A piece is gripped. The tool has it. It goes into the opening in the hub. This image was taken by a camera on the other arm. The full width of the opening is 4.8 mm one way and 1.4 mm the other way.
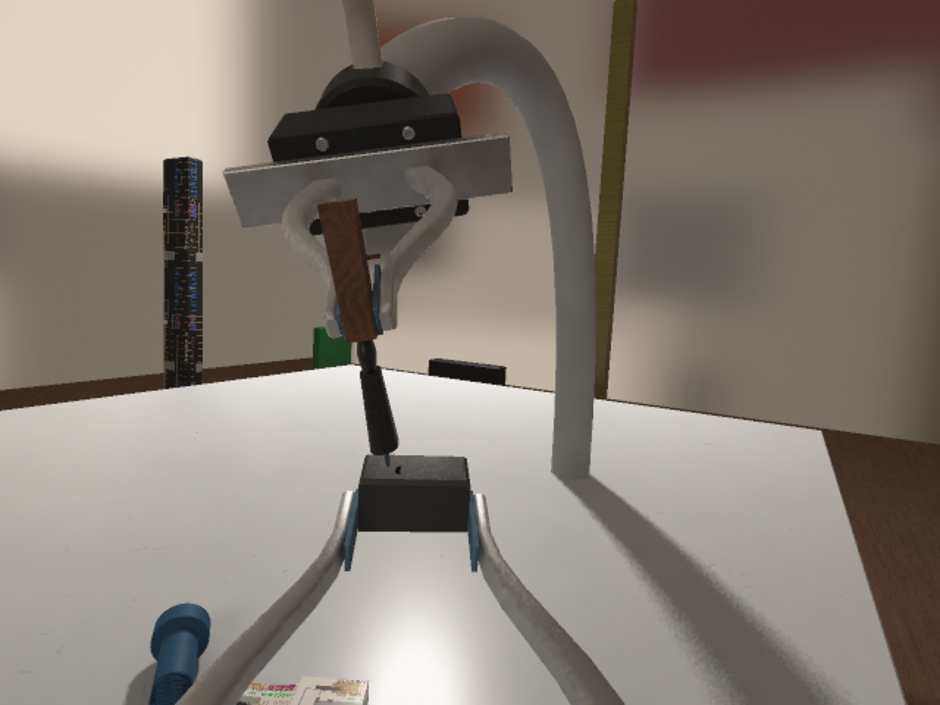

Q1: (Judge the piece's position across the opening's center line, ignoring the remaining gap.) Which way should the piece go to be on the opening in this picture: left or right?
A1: right
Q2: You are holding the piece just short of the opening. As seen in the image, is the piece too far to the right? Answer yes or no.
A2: No
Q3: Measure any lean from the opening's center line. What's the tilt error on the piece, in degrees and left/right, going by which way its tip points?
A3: 11° right
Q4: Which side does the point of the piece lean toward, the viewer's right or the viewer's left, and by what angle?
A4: The viewer's right, 11°
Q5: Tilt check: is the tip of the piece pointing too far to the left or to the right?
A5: right
